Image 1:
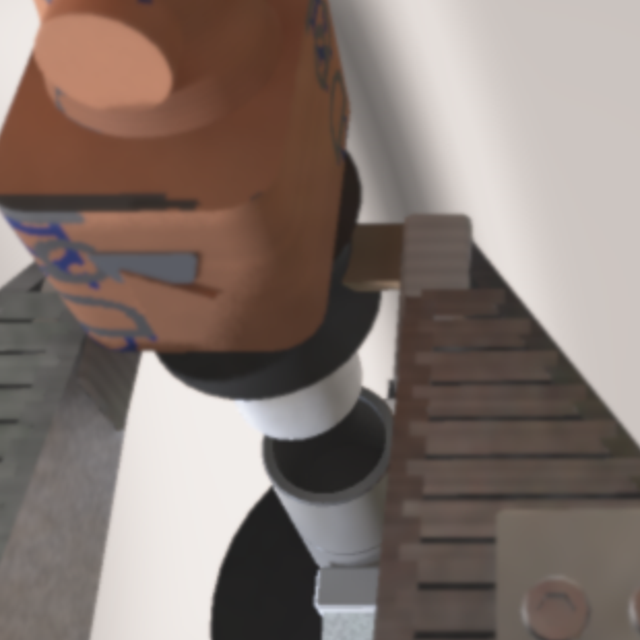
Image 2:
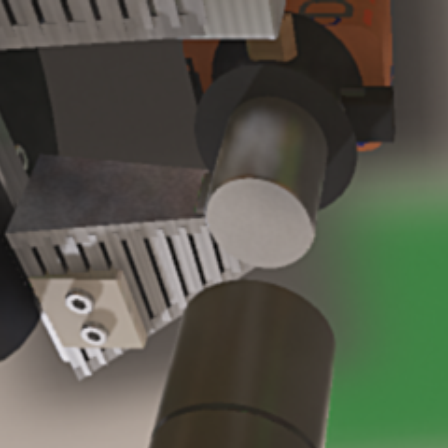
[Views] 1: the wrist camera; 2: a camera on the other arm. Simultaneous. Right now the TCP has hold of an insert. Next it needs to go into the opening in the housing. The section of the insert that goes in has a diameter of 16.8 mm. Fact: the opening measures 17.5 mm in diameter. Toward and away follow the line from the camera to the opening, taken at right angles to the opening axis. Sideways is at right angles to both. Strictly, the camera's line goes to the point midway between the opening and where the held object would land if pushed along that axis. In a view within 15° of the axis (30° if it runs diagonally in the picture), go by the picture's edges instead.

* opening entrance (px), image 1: (329, 440)
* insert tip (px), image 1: (300, 384)
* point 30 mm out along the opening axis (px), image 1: (289, 340)
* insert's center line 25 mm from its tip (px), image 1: (255, 274)
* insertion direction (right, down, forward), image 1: [0.01, 0.54, 0.84]
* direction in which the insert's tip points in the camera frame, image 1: [0.01, 0.55, 0.84]
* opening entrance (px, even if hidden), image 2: (259, 338)
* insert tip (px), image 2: (259, 225)
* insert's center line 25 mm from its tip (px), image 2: (280, 130)
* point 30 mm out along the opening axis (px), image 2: (284, 204)
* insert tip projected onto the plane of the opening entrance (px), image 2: (236, 336)
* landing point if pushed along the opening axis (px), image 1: (330, 458)
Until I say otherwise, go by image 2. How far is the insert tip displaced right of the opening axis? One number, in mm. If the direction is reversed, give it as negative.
-3
